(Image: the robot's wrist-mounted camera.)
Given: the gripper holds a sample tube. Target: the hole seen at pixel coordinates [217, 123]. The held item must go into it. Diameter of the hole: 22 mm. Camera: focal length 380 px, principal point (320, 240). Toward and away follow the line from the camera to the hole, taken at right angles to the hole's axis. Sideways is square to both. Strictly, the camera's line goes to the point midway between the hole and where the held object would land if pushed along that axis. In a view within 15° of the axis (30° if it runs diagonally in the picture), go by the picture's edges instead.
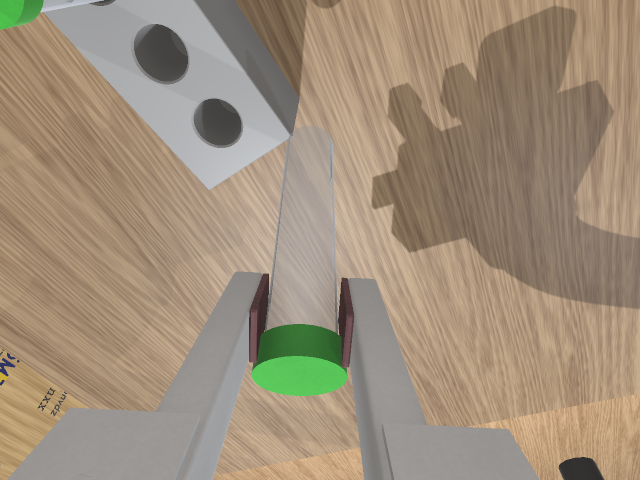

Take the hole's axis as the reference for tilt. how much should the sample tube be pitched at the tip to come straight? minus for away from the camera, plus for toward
-10°

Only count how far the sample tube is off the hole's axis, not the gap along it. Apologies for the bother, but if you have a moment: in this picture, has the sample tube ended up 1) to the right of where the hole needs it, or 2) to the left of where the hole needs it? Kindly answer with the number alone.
1

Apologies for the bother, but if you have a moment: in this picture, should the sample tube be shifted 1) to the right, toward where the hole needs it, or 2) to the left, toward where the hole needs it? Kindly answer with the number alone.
2

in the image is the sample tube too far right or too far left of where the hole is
too far right

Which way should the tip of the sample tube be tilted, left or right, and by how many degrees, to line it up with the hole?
Right, 4 degrees
